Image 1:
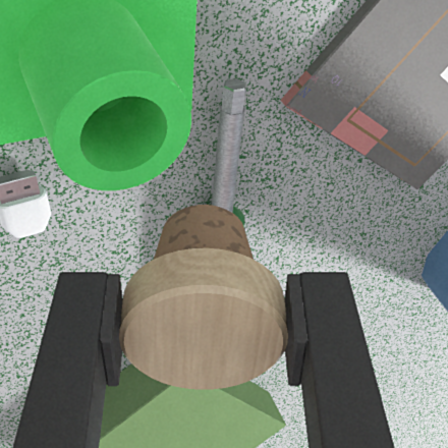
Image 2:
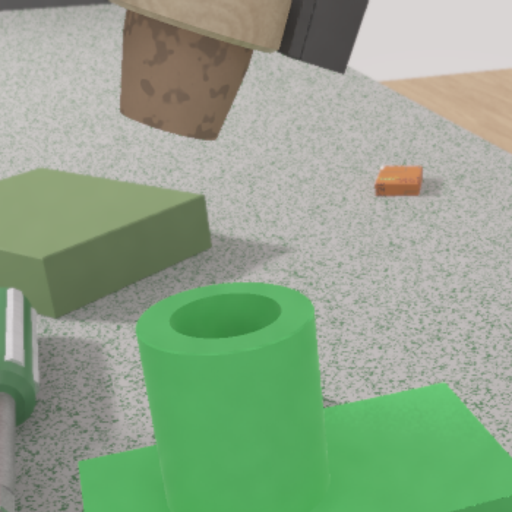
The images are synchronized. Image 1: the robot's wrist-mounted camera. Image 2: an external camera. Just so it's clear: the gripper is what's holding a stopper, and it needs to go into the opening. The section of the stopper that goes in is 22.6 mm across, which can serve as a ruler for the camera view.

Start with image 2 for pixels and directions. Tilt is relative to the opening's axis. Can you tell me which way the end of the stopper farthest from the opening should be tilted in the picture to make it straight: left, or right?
Left
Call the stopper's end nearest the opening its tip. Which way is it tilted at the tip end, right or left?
left
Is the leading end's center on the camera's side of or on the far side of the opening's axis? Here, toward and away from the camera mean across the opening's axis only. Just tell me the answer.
Camera's side
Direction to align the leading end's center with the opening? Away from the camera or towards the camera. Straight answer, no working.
Away
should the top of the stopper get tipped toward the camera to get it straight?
yes
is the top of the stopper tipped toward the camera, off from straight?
no
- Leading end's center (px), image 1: [203, 235]
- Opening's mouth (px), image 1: [124, 135]
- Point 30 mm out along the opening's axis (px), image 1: [163, 211]
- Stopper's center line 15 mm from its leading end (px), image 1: [203, 288]
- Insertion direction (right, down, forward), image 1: [-0.37, -0.64, 0.67]
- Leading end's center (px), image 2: [169, 124]
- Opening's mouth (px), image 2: [225, 314]
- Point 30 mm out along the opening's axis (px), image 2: [206, 172]
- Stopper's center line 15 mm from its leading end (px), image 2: [188, 44]
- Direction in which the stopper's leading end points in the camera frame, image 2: [-0.31, 0.91, 0.28]
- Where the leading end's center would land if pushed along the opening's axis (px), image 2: [198, 319]
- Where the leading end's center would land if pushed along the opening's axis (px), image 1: [145, 131]
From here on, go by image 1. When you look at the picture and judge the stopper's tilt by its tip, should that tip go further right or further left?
The tip should go further left.
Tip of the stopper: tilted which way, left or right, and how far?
20° to the right
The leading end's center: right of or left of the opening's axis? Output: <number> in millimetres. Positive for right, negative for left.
5
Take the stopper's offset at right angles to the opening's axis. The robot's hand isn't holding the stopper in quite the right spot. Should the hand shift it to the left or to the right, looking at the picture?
It should shift it to the left.
